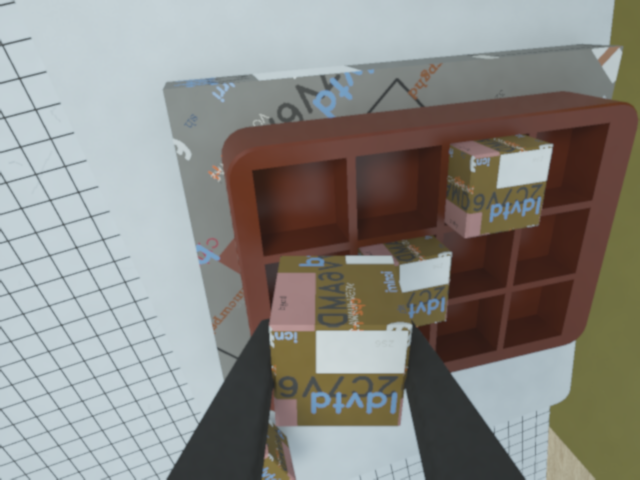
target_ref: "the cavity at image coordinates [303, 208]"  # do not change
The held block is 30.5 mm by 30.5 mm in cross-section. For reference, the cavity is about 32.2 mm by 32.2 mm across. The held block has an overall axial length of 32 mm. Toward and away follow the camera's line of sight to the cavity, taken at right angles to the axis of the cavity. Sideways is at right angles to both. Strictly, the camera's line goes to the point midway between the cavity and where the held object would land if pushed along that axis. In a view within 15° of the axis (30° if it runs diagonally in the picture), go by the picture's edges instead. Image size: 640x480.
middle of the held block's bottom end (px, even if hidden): (335, 300)
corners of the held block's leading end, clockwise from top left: (284, 257), (387, 257), (381, 339), (287, 339)
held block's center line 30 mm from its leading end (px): (339, 374)
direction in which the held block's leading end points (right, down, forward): [0.00, -0.45, 0.89]
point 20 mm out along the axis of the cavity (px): (317, 232)
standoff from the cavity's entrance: 36.5 mm
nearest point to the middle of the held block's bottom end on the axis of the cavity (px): (332, 256)
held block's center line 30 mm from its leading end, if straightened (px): (370, 369)
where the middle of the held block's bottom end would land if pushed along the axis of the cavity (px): (307, 245)

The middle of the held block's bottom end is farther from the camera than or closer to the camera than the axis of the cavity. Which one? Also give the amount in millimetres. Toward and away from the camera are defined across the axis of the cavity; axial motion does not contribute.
farther, 13.8 mm

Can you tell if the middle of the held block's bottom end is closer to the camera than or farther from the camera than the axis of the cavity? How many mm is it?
farther, 13.8 mm

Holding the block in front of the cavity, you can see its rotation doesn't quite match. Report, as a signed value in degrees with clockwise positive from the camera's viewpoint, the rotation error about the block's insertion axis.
+3.5 degrees

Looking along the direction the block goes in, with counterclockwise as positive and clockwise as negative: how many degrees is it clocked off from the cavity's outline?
-3.5°

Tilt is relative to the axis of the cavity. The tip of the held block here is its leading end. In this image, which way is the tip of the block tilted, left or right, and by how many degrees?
Right, 13.1 degrees

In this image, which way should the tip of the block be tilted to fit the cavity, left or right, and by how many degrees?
Left, 13.1 degrees
